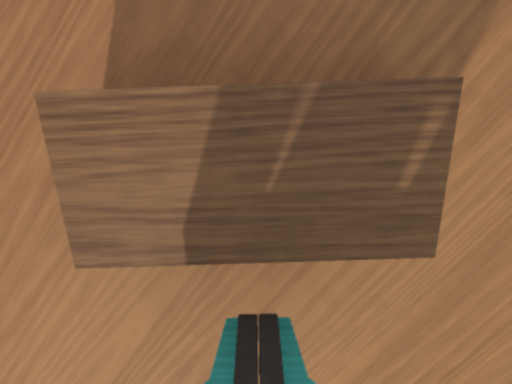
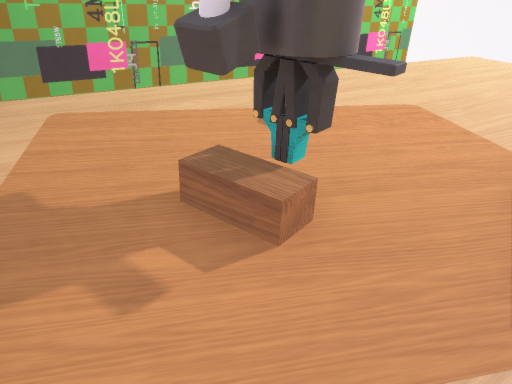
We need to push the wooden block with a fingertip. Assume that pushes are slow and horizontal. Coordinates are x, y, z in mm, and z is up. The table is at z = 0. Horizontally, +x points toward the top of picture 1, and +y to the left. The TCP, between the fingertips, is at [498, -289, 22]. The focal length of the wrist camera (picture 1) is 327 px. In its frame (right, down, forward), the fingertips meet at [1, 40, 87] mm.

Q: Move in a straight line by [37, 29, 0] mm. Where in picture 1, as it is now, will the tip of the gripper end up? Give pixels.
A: [133, 214]

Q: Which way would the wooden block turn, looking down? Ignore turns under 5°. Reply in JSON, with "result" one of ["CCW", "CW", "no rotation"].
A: {"result": "CW"}

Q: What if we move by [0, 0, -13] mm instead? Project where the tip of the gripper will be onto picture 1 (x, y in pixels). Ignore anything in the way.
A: [257, 312]

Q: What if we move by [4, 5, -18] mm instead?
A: [240, 290]
